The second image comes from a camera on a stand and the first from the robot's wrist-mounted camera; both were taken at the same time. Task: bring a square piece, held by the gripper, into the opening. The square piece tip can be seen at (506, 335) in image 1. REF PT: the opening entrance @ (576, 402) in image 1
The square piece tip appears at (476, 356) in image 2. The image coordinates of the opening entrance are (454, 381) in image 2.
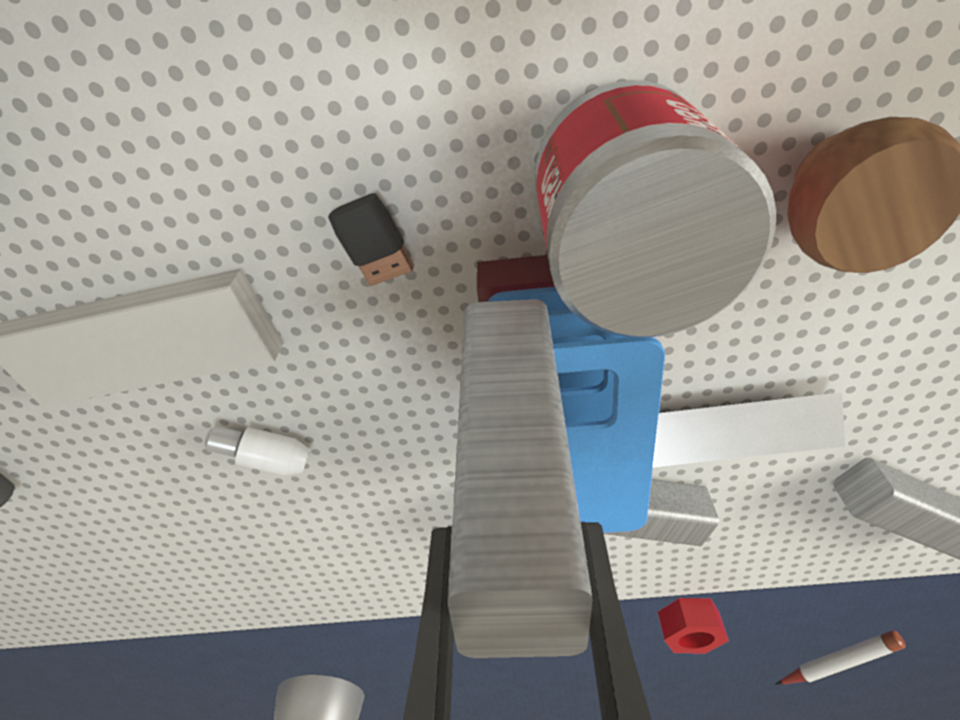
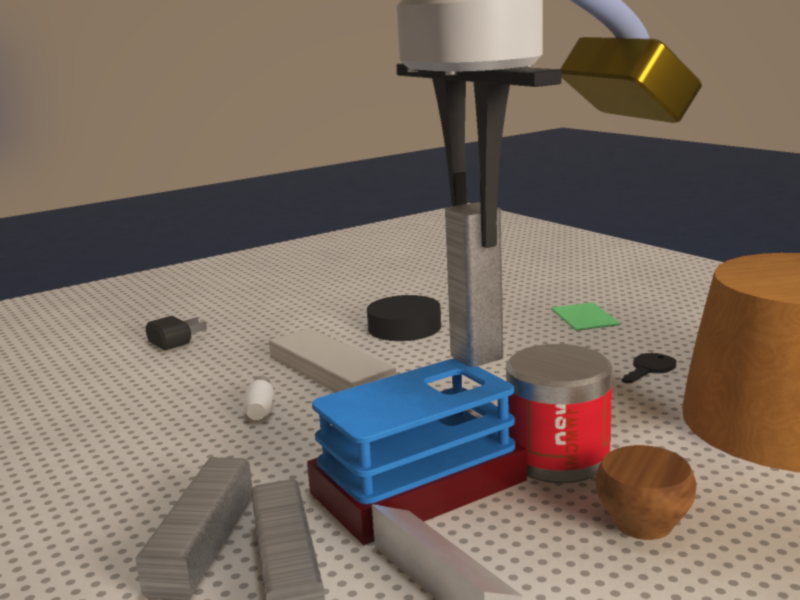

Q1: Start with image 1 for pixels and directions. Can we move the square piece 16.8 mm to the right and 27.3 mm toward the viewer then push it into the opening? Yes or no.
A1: No. That move goes the wrong way. Roll the square piece 3° anticlockwise, as seen from its tail end. Shift the square piece 16.8 mm to the right and 27.3 mm away from the viewer. Then guide it straight in.
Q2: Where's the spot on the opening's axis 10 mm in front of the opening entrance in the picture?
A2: (581, 427)
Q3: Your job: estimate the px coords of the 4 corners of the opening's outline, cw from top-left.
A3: (536, 377), (615, 370), (613, 426), (540, 431)
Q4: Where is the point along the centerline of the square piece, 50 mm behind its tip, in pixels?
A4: (514, 486)
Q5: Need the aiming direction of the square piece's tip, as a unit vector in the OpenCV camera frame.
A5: [0.01, -0.62, 0.78]
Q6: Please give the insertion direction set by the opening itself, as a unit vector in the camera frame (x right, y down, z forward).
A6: [0.01, -0.62, 0.78]
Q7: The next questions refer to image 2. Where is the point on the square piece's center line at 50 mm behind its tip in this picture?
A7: (474, 262)
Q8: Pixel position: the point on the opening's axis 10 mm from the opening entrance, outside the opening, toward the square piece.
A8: (453, 362)
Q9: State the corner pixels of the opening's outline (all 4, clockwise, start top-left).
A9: (422, 379), (459, 368), (486, 383), (448, 395)
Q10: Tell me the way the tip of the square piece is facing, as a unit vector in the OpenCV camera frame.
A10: [0.05, 0.95, 0.31]
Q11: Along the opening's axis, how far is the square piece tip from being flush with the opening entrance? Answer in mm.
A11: 0.2 mm
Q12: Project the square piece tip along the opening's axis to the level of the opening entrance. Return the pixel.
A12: (476, 356)
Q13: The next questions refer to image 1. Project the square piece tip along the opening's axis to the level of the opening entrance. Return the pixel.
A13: (506, 334)
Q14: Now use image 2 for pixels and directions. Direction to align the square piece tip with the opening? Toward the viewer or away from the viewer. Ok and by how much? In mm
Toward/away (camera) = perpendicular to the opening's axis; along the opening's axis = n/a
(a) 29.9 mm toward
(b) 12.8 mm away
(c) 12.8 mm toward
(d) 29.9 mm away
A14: a
